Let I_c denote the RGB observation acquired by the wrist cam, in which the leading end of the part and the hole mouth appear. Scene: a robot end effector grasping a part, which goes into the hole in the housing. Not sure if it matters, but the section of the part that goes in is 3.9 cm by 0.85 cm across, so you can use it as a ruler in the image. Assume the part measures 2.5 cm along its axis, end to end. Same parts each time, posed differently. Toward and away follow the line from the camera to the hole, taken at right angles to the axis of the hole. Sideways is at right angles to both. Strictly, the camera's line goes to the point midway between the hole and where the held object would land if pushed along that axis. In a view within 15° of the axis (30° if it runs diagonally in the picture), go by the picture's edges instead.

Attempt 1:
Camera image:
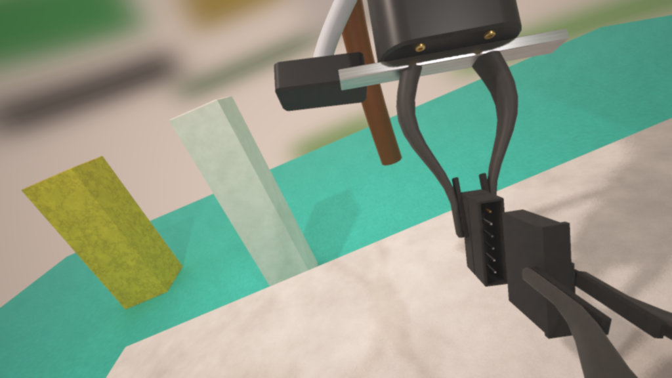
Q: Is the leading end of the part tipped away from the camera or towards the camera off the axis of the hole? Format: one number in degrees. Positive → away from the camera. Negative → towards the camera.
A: -2
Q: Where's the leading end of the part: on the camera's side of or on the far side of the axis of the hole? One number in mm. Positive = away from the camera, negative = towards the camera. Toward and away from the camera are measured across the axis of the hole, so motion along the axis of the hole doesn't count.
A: +2
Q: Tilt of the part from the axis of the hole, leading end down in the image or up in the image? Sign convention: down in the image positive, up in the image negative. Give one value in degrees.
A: +3
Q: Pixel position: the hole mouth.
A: (494, 243)
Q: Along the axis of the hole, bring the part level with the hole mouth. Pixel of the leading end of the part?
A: (499, 244)

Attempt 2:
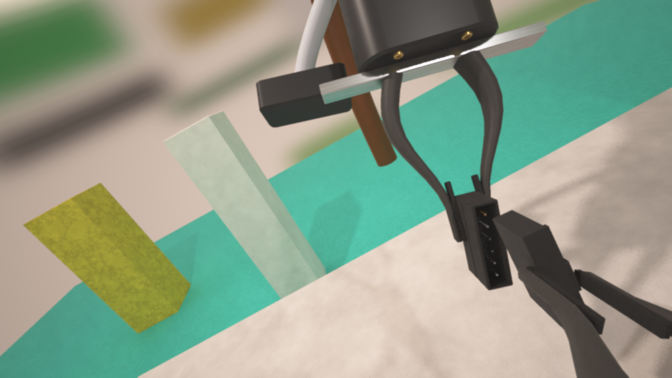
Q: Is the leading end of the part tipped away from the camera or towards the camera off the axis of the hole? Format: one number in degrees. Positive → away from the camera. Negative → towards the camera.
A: +2
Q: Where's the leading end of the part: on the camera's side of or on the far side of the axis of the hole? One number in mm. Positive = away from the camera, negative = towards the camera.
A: +5
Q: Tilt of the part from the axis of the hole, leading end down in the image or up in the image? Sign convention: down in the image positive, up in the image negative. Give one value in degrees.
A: -2
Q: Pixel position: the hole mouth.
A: (492, 246)
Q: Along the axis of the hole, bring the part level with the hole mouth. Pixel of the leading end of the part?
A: (507, 245)

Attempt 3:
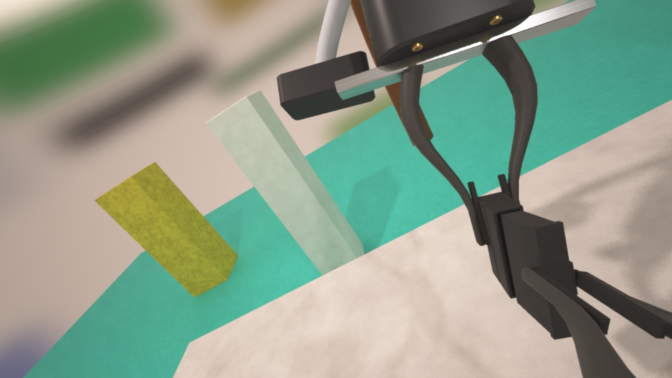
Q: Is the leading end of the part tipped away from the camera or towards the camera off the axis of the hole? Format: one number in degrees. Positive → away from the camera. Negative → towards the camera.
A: +2
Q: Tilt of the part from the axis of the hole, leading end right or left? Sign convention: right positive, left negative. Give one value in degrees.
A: -9
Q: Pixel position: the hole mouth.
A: (516, 254)
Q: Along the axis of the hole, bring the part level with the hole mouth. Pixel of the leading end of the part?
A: (516, 254)
